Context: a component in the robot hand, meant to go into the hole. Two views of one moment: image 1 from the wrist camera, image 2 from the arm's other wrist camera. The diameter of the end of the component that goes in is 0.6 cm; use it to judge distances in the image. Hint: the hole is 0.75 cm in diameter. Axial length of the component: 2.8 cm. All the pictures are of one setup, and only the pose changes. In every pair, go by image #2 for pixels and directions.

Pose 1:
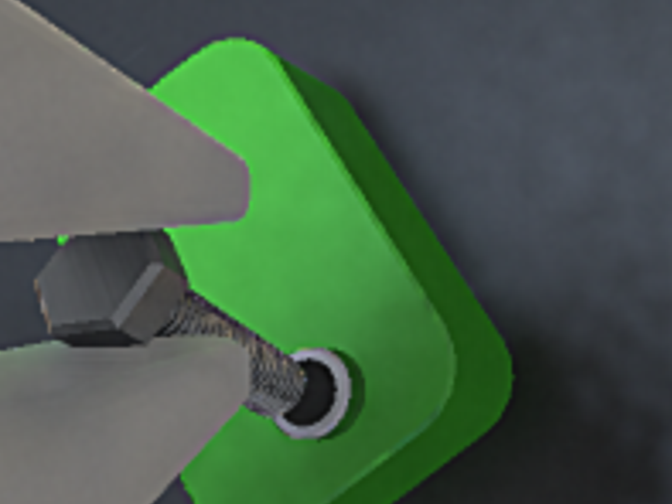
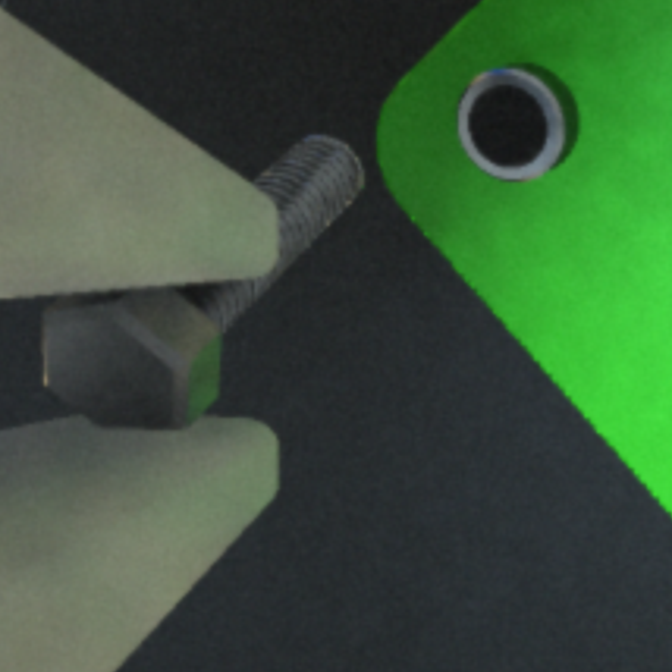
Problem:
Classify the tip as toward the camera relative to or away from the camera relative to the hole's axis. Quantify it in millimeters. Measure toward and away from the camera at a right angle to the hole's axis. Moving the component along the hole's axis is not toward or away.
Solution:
away, 6.6 mm
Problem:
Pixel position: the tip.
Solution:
[329, 167]
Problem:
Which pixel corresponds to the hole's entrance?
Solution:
[507, 126]

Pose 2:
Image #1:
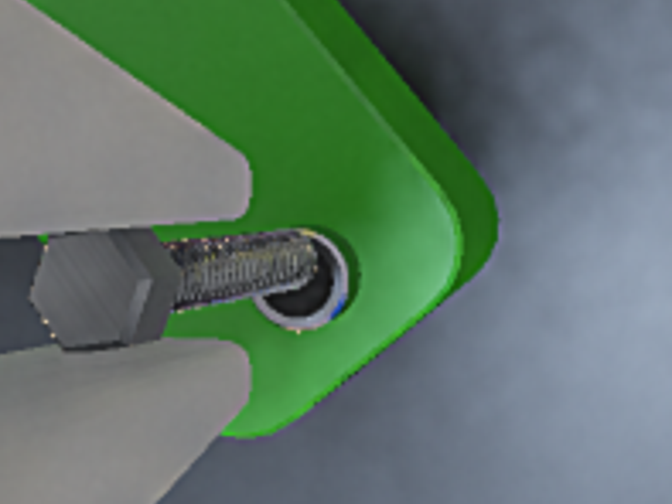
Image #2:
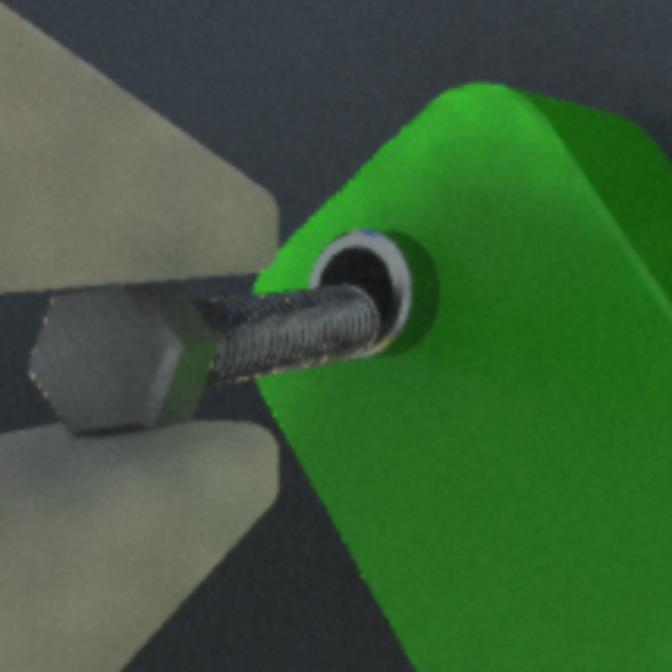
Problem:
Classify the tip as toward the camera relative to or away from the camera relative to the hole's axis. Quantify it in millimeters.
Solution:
toward, 0.1 mm
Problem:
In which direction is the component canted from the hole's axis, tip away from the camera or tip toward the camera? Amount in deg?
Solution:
away, 10°
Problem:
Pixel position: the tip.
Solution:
[347, 321]
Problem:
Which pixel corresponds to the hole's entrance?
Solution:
[354, 293]
